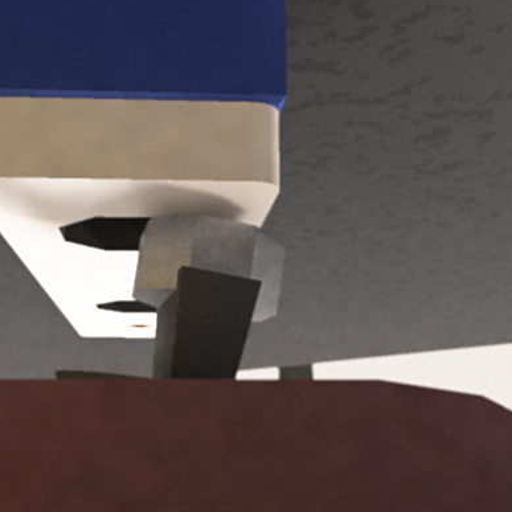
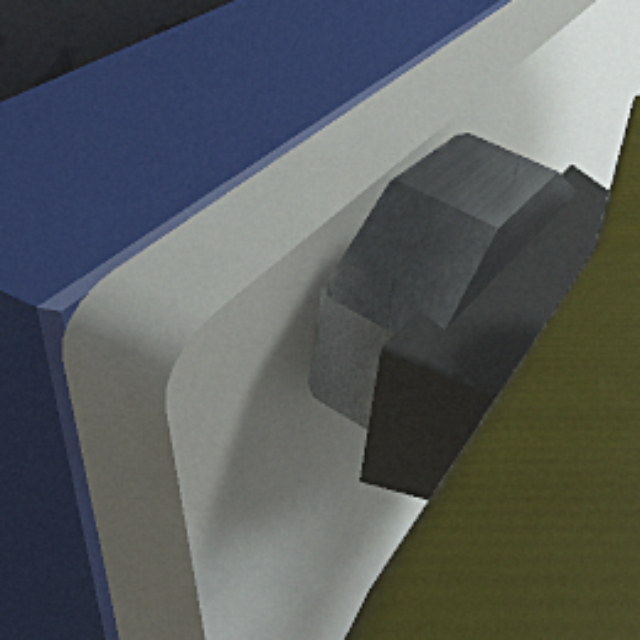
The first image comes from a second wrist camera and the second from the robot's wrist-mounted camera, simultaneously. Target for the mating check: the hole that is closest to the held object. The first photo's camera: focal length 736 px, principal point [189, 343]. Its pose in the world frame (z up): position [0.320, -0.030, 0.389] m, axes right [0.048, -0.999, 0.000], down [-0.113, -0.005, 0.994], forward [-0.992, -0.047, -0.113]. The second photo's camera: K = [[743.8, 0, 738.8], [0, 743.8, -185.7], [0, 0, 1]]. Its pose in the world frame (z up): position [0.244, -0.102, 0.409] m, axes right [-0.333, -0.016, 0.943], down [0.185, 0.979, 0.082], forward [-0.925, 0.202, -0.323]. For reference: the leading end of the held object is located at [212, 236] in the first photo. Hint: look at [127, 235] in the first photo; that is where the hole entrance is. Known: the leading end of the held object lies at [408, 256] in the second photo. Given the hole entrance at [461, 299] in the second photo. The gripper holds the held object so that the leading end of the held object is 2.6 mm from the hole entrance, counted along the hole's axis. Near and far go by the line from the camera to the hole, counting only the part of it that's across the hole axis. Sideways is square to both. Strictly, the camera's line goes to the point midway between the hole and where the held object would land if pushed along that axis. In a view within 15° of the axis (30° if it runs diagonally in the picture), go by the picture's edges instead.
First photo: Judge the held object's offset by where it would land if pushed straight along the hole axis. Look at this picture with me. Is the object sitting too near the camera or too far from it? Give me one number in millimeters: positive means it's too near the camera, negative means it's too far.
+9.7 mm
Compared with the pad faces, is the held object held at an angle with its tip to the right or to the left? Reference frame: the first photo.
right
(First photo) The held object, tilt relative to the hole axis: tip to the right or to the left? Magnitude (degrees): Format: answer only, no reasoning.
right, 9°
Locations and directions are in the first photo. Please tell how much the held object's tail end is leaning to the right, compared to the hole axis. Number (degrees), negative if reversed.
-9
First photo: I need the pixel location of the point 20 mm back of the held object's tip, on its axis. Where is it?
[195, 345]
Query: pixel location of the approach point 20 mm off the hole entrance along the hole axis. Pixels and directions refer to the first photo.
[126, 339]
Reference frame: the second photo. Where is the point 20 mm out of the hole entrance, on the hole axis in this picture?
[604, 350]
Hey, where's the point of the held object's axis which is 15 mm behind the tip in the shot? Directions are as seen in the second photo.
[528, 317]
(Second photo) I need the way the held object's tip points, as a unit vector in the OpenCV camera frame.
[-0.93, -0.23, 0.29]
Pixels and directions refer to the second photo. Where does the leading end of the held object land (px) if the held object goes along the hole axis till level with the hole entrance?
[389, 250]
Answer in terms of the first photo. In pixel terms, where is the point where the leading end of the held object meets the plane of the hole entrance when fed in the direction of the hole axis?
[212, 222]
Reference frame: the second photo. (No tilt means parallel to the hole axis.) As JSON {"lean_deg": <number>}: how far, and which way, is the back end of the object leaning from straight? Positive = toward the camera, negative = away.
{"lean_deg": -7}
